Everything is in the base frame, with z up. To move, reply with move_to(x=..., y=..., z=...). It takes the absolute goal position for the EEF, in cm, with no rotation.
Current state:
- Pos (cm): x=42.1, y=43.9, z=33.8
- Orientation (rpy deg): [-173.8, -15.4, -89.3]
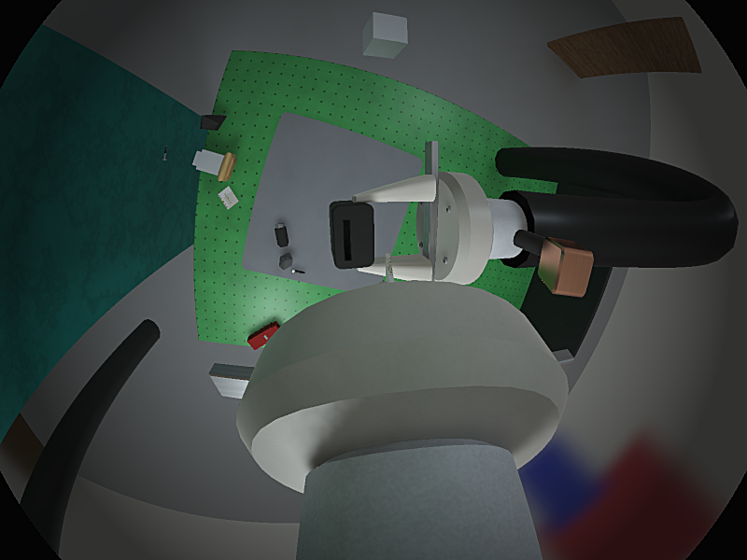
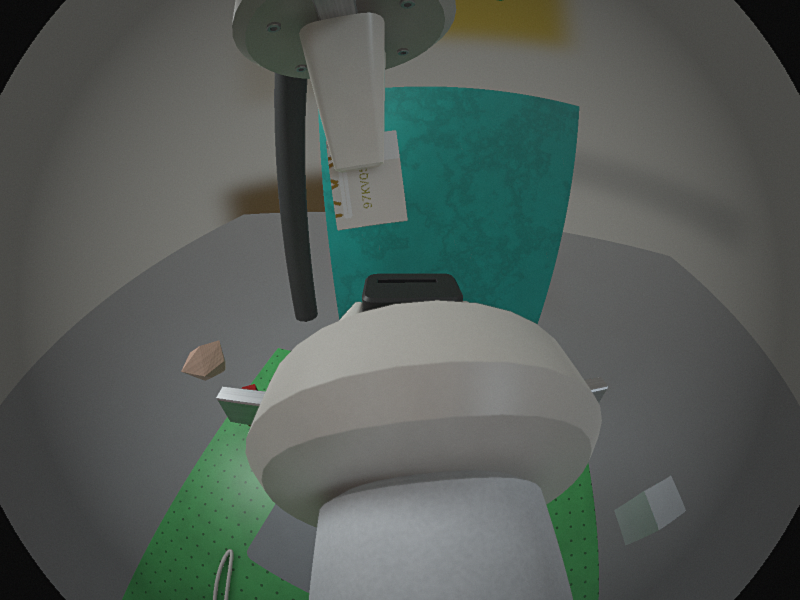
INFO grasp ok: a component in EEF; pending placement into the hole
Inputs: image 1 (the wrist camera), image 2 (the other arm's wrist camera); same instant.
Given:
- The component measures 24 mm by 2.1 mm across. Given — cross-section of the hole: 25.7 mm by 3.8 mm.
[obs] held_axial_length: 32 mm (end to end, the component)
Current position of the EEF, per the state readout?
x=42.1, y=43.9, z=33.8
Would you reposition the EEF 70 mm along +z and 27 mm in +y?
move_to(x=42.1, y=46.6, z=40.8)
